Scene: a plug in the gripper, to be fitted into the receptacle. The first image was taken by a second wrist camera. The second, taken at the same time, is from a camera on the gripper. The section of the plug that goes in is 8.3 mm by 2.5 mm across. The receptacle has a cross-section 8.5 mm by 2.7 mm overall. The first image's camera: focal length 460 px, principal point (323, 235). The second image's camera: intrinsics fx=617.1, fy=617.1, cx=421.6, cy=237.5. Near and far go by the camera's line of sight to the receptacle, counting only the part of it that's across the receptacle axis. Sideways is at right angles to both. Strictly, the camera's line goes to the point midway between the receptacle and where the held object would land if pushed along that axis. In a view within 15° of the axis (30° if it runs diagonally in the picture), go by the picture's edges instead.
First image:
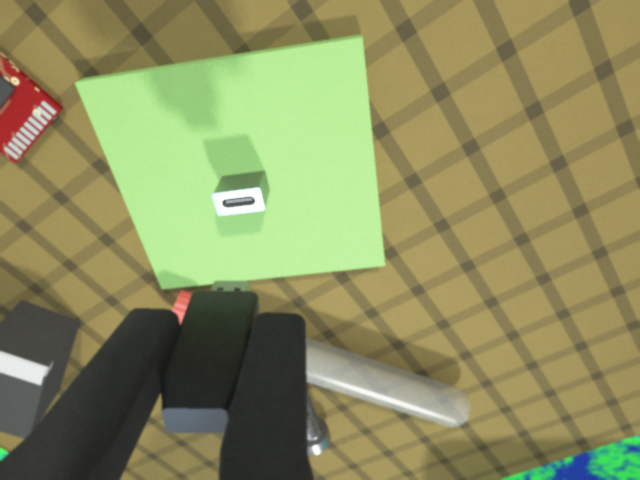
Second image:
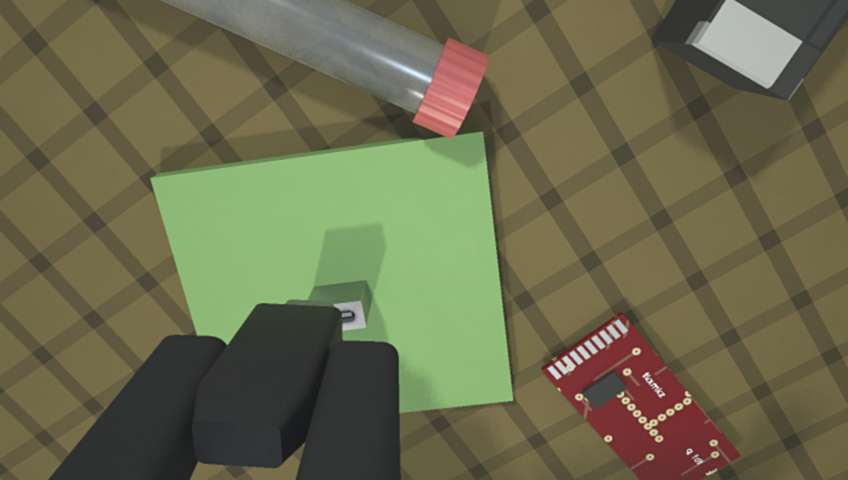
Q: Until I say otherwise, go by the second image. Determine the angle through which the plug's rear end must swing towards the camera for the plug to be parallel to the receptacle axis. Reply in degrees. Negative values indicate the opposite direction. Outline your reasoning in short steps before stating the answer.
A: Tip at (310, 306)
30 mm back along its center line: (251, 417)
If it were straight, that would be at (261, 416)
The difference has a component of 4.2 px further from the camera
At about 6.95 px/mm, that's 4.2 / 6.95 = 0.6 mm
Its rear end leans asin(0.6 / 30) = 1° that way, so its tip points nearer to the camera
Answer: 1
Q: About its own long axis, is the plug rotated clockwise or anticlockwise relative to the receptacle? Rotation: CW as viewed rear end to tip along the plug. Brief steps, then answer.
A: Across its tip, its midline runs from (285, 305) to (334, 307)
Matched to the receptacle, that would run from (286, 308) to (334, 303)
So it's rolled about 10° clockwise
Answer: Clockwise
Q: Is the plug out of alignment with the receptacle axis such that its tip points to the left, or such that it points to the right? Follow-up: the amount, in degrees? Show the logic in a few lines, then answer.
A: Tip at (310, 306)
30 mm back along its center line: (251, 417)
If it were straight, that would be at (261, 416)
The difference has a component of 8.5 px to the left
At about 8.45 px/mm, that's 8.5 / 8.45 = 1.0 mm
Its rear end leans asin(1.0 / 30) = 2° that way, so its tip points to the right
Answer: Right, 2 deg
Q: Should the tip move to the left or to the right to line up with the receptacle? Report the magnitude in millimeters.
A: Right, 4.8 mm
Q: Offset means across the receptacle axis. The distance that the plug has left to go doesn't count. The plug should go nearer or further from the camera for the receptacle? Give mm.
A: Further, 10.1 mm.
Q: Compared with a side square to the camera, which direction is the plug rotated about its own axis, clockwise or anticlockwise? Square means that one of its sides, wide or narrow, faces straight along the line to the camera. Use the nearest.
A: Anticlockwise
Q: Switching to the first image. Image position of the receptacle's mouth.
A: (238, 202)
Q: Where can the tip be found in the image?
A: (231, 284)
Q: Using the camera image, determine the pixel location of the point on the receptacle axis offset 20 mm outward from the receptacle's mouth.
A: (220, 247)
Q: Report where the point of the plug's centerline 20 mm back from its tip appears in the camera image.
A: (214, 350)
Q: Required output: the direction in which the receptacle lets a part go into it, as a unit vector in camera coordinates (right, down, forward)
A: [0.03, -0.53, 0.85]
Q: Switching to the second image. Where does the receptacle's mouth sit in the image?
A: (334, 317)
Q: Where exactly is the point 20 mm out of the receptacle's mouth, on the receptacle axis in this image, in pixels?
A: (315, 372)
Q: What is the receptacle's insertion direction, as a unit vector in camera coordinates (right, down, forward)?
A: [0.02, -0.33, 0.94]
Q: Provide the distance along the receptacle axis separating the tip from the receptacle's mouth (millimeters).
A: 17.9 mm
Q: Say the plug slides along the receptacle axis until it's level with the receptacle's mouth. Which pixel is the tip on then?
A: (328, 265)
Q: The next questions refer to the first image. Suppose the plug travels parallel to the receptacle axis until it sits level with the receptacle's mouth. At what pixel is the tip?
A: (245, 241)
